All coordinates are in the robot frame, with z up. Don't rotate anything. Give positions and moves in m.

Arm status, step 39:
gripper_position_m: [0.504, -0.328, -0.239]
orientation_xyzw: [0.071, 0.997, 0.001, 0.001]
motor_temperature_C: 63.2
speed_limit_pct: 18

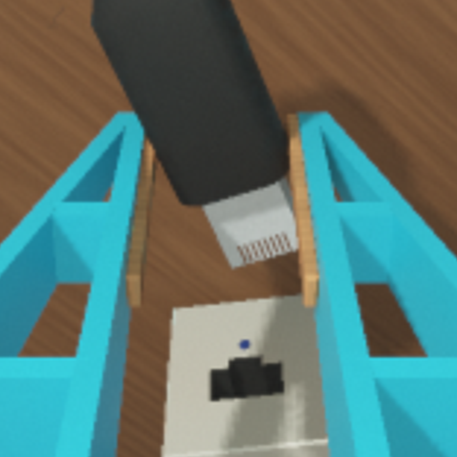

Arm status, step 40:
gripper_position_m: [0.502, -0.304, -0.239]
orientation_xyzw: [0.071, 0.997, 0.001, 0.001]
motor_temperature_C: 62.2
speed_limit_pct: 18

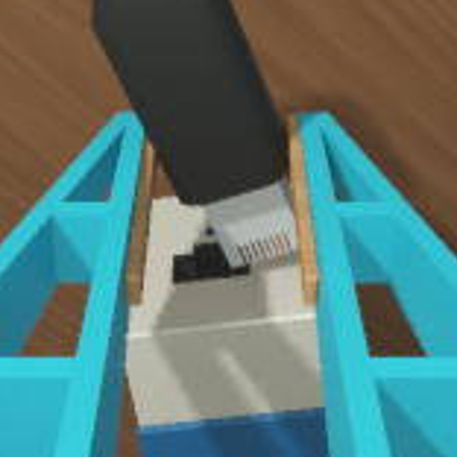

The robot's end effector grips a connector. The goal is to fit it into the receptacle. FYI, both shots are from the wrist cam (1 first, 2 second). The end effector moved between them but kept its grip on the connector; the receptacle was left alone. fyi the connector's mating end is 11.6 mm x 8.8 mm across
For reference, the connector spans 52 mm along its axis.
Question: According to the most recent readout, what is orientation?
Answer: [0.071, 0.997, 0.001, 0.001]
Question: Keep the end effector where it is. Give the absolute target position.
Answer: [0.502, -0.304, -0.239]
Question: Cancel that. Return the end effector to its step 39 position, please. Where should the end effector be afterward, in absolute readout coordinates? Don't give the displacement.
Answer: [0.504, -0.328, -0.239]
